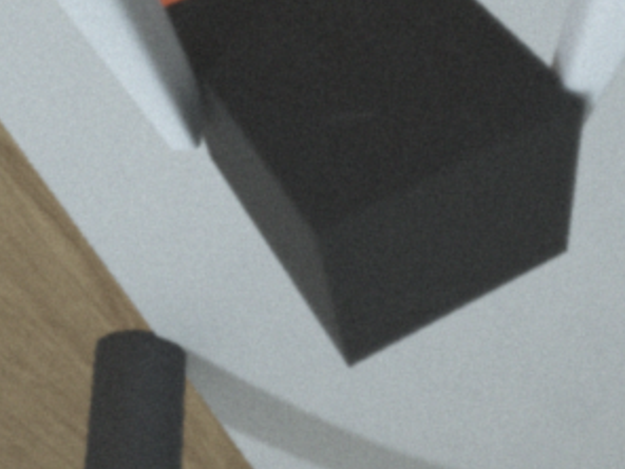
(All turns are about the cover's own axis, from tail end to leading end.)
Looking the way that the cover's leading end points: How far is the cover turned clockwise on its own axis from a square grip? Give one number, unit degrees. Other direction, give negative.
-30
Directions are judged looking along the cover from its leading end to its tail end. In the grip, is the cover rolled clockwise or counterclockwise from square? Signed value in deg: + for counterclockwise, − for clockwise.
-30
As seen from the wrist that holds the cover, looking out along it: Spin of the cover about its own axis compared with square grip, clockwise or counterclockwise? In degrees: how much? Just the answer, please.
counterclockwise, 30°
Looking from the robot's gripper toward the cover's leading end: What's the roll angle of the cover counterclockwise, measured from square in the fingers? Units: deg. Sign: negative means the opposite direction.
30
